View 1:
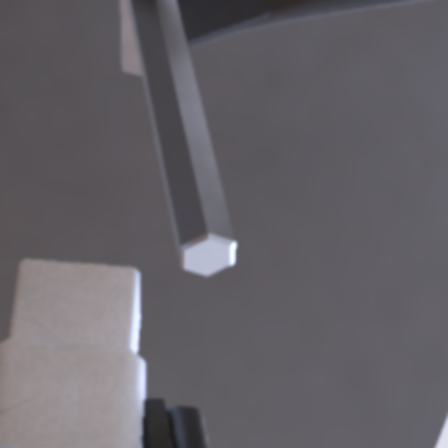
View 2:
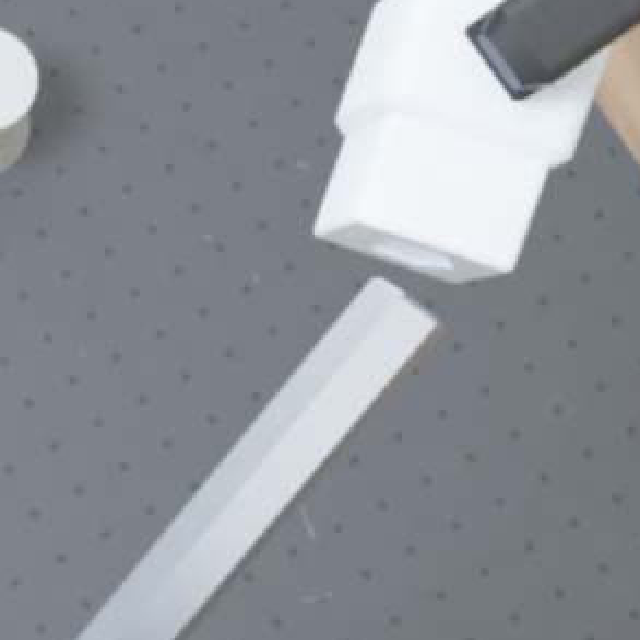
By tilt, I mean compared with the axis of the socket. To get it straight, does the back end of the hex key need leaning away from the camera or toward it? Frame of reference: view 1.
Toward the camera

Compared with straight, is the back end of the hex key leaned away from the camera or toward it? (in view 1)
Away from the camera

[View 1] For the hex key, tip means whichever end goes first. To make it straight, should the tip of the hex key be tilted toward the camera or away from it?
The tip should be tilted 18° away from the camera.

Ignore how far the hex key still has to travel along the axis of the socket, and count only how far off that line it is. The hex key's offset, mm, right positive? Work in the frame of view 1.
15 mm

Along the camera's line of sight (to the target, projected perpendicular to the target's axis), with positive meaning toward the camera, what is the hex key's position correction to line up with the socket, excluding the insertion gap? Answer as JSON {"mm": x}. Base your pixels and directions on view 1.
{"mm": 2}

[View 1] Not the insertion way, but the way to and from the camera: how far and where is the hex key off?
2 mm too far from the camera

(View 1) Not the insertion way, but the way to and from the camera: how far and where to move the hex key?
2 mm closer to the camera

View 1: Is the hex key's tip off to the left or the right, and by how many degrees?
The right, 11°

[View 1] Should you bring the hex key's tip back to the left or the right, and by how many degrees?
The left, 11°

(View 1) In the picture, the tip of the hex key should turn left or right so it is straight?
left
